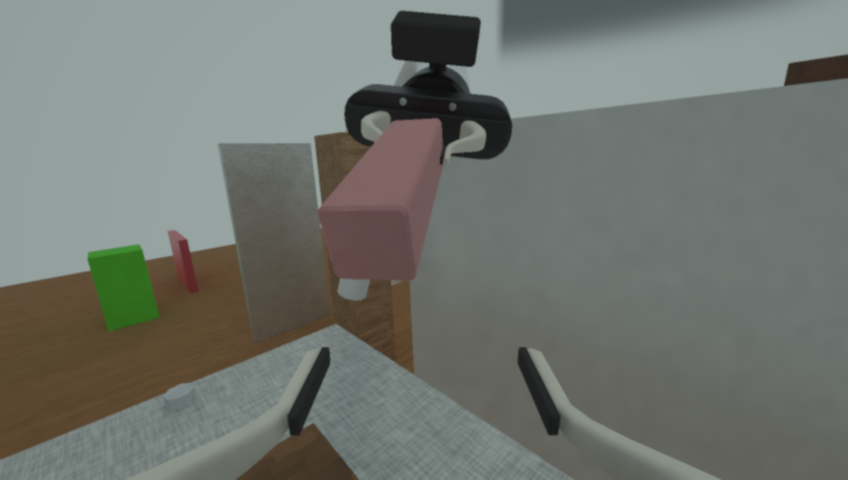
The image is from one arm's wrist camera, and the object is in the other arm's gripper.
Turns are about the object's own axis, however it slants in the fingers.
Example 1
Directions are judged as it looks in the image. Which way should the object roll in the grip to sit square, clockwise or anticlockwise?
clockwise
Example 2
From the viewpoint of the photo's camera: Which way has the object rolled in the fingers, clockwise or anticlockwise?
anticlockwise
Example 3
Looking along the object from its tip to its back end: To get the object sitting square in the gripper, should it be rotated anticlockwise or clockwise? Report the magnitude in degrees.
clockwise, 9°
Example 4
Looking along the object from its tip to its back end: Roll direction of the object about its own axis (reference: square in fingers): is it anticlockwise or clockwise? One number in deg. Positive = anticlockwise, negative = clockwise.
9
